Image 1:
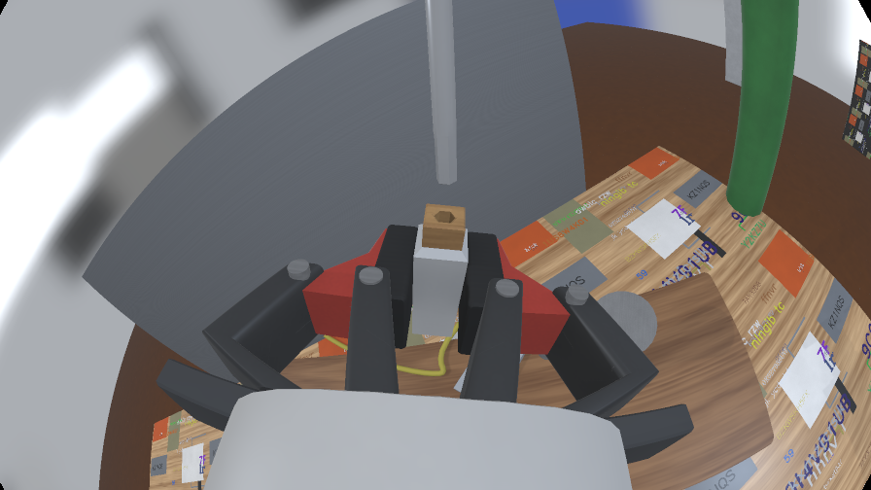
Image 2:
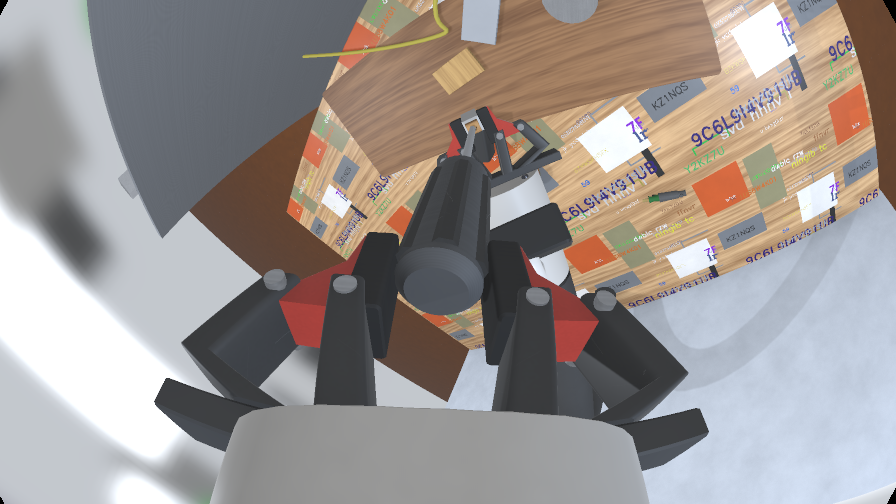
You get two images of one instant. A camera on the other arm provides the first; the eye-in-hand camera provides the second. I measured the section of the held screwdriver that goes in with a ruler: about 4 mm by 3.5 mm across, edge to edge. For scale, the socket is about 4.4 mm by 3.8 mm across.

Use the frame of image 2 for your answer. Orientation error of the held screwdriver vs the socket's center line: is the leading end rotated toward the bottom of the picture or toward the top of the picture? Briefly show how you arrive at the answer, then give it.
Leading end at (472, 128)
50 mm back along its center line: (466, 155)
If it were straight, that would be at (478, 151)
The difference has a component of 5.2 px toward the bottom of the picture
At about 2.08 px/mm, that's 5.2 / 2.08 = 2.5 mm
Its tail end leans asin(2.5 / 50) = 3° that way, so its leading end points toward the top of the picture
So: Up
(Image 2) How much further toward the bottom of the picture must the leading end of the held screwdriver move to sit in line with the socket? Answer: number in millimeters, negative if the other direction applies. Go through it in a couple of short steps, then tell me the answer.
Leading end at (472, 128), socket at (473, 128)
Gap along the axis ≈ 7.2 mm
Pushed straight in, it lands at (472, 126)
Its miss has a component of 1.9 px toward the top of the picture
Scale that way ≈ 1.54 px/mm
Offset = 1.9 / 1.54 = 1.2 mm
So: +1.2
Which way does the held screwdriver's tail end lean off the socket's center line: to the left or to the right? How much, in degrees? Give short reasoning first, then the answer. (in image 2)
Leading end at (472, 128)
50 mm back along its center line: (466, 155)
If it were straight, that would be at (478, 151)
The difference has a component of 11.8 px to the left
At about 2.2 px/mm, that's 11.8 / 2.2 = 5.4 mm
Its tail end leans asin(5.4 / 50) = 6° that way, so its leading end points to the right
So: Left, 6 deg
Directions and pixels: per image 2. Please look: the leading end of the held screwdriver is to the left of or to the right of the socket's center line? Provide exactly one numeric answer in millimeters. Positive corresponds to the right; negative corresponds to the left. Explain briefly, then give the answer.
Leading end at (472, 128), socket at (473, 128)
Gap along the axis ≈ 7.2 mm
Pushed straight in, it lands at (472, 126)
Its miss has a component of 1.7 px to the left
Scale that way ≈ 1.61 px/mm
Offset = 1.7 / 1.61 = 1.1 mm
So: -1.1
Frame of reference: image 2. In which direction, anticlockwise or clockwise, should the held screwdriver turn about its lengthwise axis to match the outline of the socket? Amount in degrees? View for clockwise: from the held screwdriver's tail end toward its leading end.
Anticlockwise, 13 deg
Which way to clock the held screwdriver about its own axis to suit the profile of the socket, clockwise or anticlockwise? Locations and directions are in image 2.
Anticlockwise
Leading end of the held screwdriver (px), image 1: (446, 180)
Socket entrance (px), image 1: (445, 215)
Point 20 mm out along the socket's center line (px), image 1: (455, 121)
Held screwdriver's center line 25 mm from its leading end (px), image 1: (441, 47)
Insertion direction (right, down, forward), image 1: [-0.06, 0.71, 0.70]
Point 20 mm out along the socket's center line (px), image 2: (475, 135)
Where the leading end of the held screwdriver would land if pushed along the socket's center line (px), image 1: (443, 210)
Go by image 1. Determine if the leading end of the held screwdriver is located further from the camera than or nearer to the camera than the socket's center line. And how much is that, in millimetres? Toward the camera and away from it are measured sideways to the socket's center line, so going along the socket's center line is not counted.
Further, 1.6 mm
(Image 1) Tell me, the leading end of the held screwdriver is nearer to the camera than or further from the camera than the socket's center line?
Further
